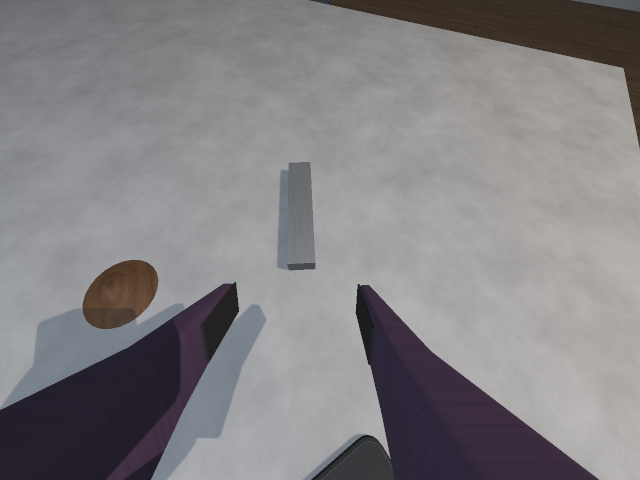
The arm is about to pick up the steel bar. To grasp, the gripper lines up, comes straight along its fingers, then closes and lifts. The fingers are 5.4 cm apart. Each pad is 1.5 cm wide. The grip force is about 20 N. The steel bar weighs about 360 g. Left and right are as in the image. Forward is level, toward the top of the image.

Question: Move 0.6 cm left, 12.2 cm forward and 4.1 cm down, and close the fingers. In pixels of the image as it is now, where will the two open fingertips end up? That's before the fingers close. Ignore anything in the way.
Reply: (269, 167) and (331, 168)

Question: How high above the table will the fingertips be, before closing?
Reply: 5.3 cm

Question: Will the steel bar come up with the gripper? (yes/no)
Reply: no

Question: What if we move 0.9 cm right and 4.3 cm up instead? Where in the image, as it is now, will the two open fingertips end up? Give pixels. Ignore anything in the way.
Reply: (222, 259) and (410, 262)

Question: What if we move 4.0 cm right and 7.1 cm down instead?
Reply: (322, 320) and (396, 321)

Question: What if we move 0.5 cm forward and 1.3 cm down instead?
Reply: (247, 293) and (352, 294)
